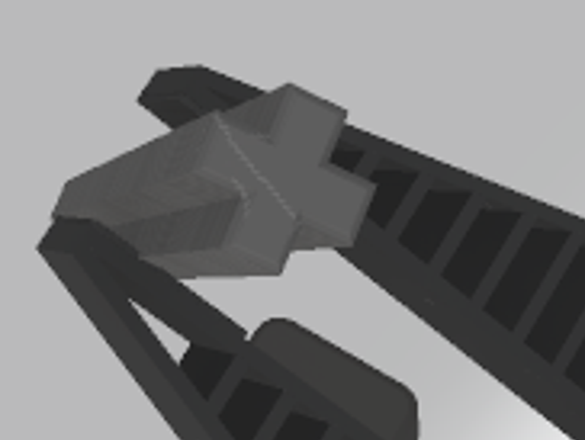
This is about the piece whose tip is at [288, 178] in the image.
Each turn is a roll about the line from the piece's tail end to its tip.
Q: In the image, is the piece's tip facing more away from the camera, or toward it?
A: Toward

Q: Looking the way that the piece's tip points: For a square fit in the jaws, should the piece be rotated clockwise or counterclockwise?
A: Counterclockwise

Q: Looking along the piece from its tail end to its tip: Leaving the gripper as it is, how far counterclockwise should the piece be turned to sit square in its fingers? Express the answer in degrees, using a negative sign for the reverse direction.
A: 11

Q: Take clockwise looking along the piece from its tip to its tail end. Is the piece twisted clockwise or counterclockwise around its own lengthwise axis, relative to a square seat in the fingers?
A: Counterclockwise

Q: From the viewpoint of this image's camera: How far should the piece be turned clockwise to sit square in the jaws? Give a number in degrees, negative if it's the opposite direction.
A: 11
